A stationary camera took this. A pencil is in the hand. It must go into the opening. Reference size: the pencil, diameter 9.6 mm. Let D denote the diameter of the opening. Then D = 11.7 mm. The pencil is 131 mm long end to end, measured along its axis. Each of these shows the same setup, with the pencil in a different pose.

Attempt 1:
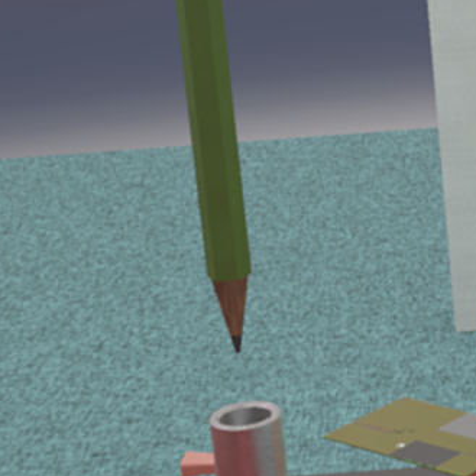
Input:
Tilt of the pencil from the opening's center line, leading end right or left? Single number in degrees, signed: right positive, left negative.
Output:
0

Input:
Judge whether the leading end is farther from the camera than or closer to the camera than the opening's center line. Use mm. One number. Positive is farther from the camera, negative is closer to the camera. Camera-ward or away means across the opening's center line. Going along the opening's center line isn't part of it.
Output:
0.0

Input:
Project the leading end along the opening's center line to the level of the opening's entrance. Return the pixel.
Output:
(245, 414)

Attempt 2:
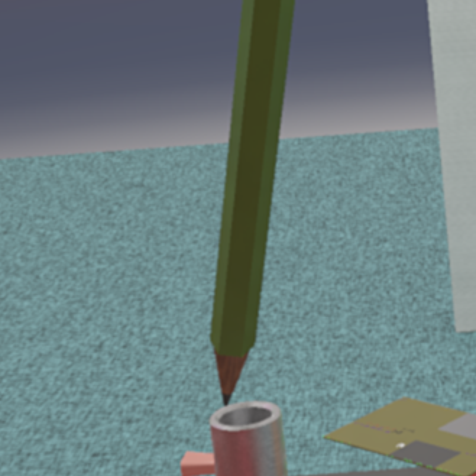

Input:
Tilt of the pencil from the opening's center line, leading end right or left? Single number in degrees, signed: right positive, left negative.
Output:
-9

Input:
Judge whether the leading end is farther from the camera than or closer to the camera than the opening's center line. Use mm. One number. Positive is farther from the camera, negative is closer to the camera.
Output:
-2.6

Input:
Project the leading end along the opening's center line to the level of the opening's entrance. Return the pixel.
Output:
(227, 421)

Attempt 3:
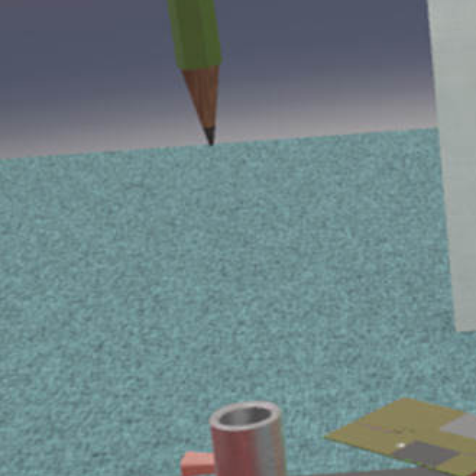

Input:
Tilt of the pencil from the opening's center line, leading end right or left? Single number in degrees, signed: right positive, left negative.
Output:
2

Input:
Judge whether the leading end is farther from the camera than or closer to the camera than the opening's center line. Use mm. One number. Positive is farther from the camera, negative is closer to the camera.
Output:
1.9

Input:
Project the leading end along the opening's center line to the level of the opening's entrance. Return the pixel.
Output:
(241, 411)
